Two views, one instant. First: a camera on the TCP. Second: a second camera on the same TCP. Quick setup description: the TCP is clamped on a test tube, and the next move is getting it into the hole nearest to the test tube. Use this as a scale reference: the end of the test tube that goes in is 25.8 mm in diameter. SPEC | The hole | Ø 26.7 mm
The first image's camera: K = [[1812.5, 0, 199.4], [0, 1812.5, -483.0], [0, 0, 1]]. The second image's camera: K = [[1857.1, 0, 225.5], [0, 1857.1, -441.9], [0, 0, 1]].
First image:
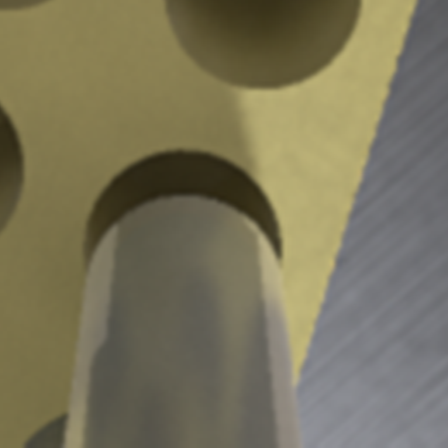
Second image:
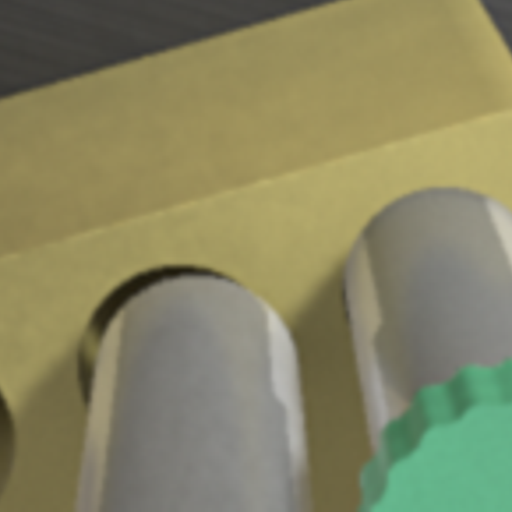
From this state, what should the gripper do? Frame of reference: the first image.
Shift the test tube 3 mm toward the viewer. Then push it straight in.
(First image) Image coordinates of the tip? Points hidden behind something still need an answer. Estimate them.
(184, 291)
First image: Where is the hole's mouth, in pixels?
(182, 248)
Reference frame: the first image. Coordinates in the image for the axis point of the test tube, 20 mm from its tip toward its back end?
(184, 363)
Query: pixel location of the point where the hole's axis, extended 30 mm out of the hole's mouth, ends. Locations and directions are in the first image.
(184, 352)
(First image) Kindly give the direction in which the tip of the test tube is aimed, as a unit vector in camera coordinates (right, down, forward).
[-0.01, 0.00, 1.00]
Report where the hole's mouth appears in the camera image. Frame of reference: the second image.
(179, 366)
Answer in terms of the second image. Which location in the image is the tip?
(197, 374)
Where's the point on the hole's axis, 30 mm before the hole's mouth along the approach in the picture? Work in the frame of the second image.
(173, 478)
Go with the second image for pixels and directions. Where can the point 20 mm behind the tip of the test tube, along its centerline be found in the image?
(195, 450)
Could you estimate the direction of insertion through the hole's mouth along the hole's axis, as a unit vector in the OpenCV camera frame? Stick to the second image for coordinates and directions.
[0.00, 0.00, 1.00]
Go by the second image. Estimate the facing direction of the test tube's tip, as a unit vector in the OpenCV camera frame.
[-0.01, 0.00, 1.00]
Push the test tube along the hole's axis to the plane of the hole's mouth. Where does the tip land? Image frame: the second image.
(197, 352)
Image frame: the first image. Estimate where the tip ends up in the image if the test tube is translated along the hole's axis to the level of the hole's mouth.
(184, 270)
